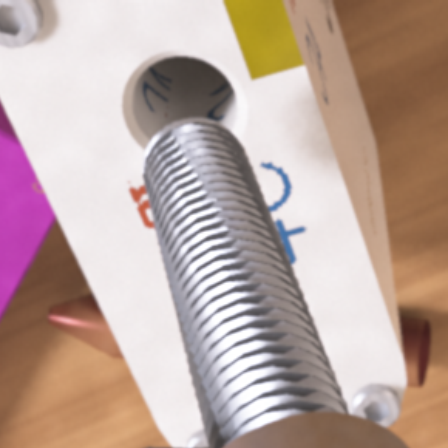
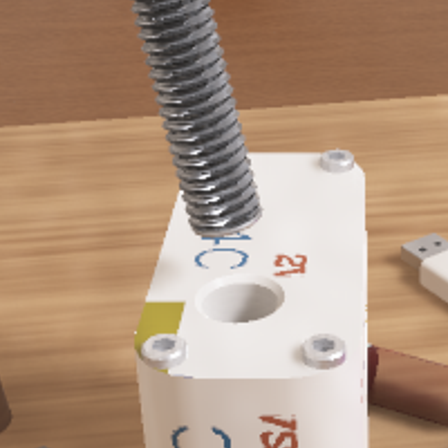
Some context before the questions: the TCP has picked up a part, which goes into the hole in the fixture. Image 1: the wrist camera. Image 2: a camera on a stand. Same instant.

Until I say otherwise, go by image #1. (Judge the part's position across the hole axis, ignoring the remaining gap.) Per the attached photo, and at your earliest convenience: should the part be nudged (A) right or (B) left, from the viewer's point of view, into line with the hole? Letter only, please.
B
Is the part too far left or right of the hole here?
right
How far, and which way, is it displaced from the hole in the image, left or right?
1.9 mm right
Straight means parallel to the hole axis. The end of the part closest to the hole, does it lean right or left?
It leans left.
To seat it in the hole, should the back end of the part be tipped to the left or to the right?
left
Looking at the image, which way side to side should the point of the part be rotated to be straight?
Right
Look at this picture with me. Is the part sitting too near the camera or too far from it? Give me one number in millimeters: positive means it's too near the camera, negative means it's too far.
-0.6 mm
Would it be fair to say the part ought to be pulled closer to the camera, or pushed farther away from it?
pulled
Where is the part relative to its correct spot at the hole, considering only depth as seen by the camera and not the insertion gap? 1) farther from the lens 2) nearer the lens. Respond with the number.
1
